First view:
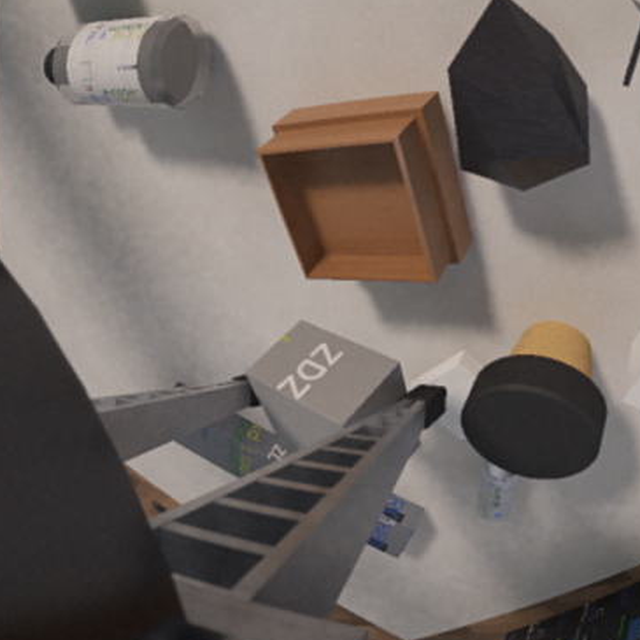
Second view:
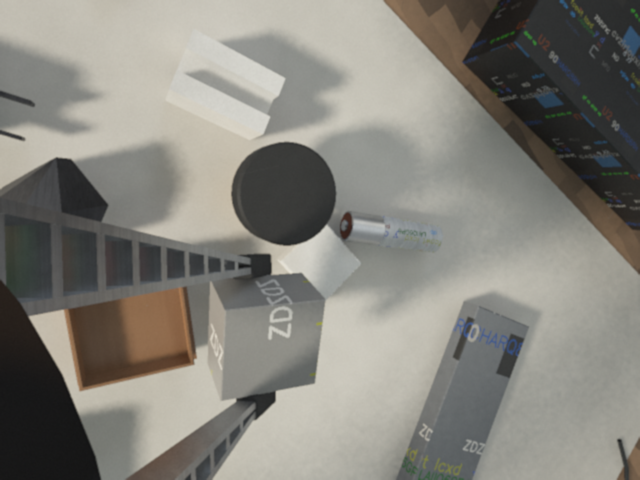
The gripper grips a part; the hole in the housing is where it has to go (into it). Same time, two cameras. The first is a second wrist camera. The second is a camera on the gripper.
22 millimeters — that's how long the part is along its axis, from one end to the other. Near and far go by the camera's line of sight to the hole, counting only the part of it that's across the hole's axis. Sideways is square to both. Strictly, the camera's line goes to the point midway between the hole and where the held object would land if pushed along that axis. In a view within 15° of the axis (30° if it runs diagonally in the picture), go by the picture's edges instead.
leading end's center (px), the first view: [362, 382]
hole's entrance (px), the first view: [345, 216]
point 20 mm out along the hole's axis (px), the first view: [306, 261]
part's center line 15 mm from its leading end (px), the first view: [327, 420]
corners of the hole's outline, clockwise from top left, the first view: [260, 154], [393, 141], [431, 279], [307, 276]
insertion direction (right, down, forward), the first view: [0.35, -0.58, 0.74]
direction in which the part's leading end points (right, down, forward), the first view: [0.57, -0.58, 0.59]
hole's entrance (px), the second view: [130, 326]
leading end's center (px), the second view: [254, 317]
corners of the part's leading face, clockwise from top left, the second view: [210, 279], [301, 272], [293, 349], [207, 362]
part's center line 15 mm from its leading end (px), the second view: [267, 338]
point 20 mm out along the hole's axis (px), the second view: [130, 342]
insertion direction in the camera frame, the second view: [-0.36, -0.11, 0.93]
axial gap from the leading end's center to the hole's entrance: 15.9 mm
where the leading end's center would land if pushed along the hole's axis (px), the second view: [245, 306]
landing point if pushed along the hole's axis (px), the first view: [385, 344]
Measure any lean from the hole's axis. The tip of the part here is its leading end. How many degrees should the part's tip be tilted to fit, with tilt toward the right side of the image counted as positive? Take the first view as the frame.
-10°
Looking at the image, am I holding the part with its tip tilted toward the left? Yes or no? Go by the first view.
No
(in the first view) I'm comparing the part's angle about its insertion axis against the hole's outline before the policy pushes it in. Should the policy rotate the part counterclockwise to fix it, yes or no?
Yes.
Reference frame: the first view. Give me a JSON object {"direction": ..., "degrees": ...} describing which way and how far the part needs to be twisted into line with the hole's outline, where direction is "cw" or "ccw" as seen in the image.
{"direction": "ccw", "degrees": 7}
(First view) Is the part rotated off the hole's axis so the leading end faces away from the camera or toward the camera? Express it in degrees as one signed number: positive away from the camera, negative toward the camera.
-11
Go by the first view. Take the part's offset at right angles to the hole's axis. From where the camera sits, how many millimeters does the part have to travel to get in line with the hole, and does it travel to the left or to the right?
28.7 mm, to the left
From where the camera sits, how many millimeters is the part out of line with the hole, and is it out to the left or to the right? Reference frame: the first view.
28.7 mm, to the right
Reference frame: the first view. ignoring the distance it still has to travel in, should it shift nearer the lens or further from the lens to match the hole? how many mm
nearer the lens, 31.9 mm
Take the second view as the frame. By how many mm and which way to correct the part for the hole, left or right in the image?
41.4 mm left
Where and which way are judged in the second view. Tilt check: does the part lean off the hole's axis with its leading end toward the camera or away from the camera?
toward
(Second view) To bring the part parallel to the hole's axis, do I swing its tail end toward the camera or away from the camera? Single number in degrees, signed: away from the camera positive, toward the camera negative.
-15
